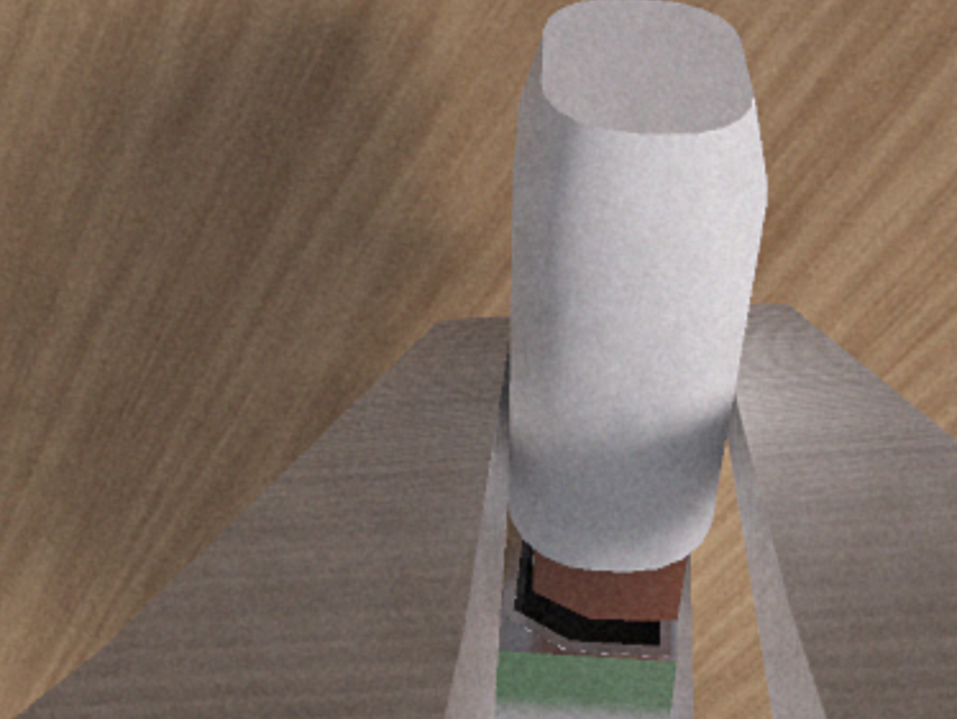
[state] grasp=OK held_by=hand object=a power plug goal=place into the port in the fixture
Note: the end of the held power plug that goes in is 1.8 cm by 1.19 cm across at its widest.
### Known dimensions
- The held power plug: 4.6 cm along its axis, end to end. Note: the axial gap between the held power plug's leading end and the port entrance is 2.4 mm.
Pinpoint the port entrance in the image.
x=591, y=555

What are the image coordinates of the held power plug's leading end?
x=603, y=536

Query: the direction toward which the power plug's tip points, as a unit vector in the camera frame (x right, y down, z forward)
[-0.06, 0.79, 0.61]

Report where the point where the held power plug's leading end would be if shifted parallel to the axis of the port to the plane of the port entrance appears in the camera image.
x=602, y=554

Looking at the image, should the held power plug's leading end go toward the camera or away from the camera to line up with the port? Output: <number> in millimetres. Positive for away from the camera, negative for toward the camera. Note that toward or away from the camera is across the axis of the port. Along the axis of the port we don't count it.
-0.1

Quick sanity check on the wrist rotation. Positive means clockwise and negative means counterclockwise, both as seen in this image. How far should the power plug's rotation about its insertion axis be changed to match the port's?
4°

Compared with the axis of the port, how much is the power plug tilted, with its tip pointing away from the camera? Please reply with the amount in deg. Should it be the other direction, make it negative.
0

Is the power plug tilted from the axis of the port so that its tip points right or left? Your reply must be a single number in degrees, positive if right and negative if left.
-1

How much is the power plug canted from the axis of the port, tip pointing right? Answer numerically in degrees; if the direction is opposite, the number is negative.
-1
